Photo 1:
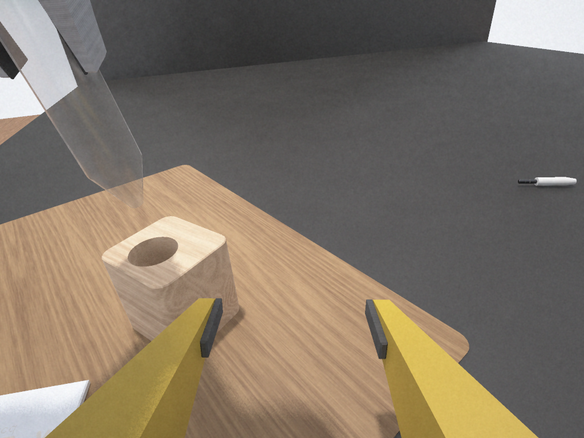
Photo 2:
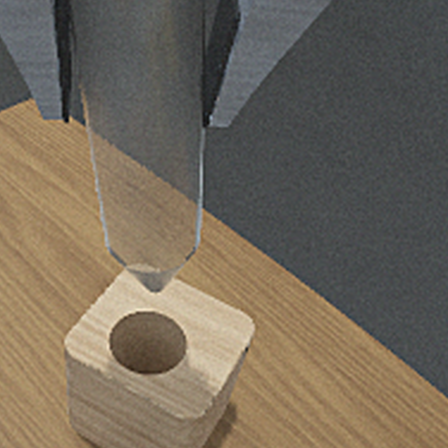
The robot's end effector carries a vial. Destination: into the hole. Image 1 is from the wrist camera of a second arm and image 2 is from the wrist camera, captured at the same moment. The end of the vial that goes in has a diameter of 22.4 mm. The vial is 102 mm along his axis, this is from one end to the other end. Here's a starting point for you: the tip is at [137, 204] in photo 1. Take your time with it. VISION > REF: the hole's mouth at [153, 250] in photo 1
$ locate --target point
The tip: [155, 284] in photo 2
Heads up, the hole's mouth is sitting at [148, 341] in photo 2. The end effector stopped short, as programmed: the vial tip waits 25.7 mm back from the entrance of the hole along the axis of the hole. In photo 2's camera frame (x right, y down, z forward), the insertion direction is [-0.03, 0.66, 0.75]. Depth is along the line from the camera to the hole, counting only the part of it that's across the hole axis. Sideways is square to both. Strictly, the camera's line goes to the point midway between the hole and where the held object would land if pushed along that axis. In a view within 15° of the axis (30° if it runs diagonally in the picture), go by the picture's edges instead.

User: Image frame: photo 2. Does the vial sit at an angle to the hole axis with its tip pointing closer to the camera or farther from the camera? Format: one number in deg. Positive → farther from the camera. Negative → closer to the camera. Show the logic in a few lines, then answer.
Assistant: If it were straight, the vial would be seen about 42° from end-on
It's seen about 36° from end-on
Its upper end leans 42 - 36 = 6° closer to the camera, so its tip points farther from the camera
=> 6
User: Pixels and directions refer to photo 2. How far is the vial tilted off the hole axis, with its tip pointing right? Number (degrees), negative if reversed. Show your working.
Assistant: Tip at [155, 284]
50 mm back along its center line: [146, 134]
If it were straight, that would be at [176, 119]
The difference has a component of 27.6 px left
At about 5.04 px/mm, that's 27.6 / 5.04 = 5.5 mm
Its upper end leans asin(5.5 / 50) = 6° that way, so its tip points right
=> 6
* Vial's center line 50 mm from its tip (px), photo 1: [73, 90]
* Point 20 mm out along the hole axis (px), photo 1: [141, 215]
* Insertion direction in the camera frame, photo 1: [0.06, 0.84, 0.54]
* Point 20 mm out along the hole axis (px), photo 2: [154, 298]
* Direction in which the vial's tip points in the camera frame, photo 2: [0.09, 0.58, 0.81]
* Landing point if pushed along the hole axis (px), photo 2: [147, 341]
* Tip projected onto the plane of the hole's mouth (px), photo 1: [153, 250]
